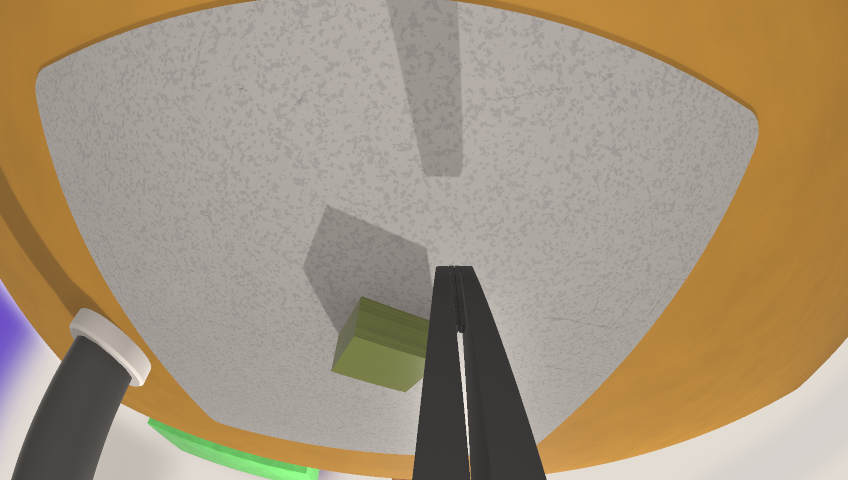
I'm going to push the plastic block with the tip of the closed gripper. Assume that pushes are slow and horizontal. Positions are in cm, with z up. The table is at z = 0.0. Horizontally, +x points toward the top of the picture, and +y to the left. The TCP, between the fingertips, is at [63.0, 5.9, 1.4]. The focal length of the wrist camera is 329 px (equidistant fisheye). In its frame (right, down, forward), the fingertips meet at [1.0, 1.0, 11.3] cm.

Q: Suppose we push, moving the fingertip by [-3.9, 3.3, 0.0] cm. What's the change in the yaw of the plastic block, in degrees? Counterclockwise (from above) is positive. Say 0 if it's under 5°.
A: 22
